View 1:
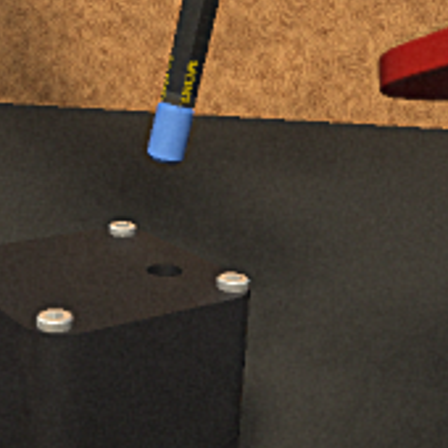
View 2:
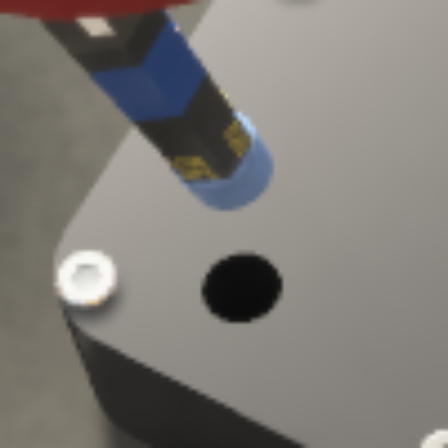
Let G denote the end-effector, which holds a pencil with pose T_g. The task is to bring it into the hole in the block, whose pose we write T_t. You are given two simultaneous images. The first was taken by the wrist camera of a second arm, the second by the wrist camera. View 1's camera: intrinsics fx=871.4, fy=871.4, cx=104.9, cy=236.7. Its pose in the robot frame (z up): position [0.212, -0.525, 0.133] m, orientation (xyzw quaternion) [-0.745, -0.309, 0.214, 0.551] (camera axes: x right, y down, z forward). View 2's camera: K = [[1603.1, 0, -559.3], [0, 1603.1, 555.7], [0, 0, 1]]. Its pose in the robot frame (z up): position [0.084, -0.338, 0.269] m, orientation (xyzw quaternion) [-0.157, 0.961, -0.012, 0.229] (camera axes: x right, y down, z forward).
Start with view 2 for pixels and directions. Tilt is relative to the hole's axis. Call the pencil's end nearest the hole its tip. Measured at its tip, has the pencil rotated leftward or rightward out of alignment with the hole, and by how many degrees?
Rightward, 10°
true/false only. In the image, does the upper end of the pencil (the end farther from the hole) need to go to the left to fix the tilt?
false
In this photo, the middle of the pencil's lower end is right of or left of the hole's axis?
left
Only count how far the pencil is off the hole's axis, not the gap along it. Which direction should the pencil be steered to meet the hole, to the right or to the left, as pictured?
It should be steered to the right.
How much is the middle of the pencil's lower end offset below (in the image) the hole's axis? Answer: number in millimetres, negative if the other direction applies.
-5.3
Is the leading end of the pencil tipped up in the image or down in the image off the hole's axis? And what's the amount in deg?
up, 3°
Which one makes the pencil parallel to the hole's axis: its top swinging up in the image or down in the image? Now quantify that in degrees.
up, 3°
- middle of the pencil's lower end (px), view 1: (164, 160)
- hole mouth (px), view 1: (164, 270)
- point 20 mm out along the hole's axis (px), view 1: (168, 181)
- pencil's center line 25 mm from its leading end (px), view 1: (192, 37)
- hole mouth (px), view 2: (241, 288)
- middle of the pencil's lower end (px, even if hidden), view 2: (232, 174)
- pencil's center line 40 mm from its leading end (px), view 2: (142, 60)
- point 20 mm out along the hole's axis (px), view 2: (243, 240)
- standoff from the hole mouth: 25.7 mm
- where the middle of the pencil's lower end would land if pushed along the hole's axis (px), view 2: (231, 243)
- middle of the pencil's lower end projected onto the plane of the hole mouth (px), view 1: (159, 278)
